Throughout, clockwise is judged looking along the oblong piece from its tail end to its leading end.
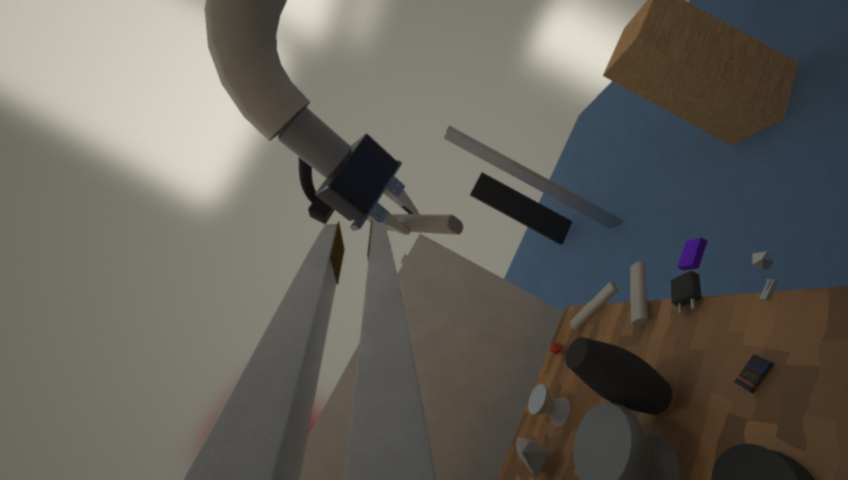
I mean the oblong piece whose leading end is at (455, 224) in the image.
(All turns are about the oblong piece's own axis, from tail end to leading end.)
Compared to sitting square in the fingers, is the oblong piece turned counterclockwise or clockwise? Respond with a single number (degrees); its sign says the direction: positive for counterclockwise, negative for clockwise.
-12
